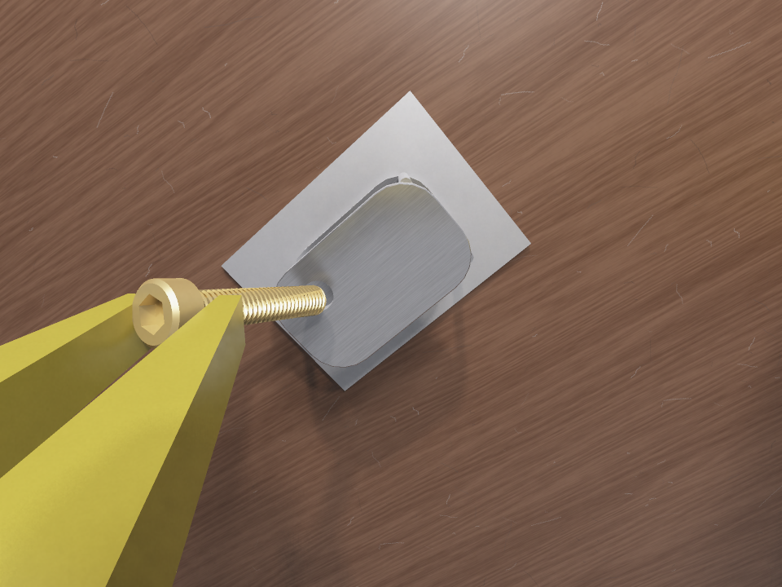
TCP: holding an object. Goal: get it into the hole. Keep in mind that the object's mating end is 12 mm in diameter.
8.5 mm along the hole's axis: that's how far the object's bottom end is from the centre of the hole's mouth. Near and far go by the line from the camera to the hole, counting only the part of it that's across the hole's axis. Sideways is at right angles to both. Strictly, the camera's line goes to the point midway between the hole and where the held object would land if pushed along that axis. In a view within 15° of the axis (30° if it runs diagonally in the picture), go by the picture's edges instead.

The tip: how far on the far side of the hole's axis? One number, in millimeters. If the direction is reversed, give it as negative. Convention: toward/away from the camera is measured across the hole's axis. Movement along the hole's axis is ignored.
-0.9
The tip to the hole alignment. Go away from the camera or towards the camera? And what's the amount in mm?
Away, 0.9 mm
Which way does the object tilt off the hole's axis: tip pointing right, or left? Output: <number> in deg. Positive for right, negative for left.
31
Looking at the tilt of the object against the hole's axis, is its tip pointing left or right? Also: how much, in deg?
Right, 31 deg
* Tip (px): [314, 300]
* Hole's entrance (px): [317, 296]
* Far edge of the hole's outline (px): [311, 309]
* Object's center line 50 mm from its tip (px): [212, 309]
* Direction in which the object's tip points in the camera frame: [0.47, -0.04, 0.88]
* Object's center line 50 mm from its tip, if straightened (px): [288, 354]
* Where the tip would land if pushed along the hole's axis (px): [317, 293]
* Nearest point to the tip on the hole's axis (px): [314, 302]
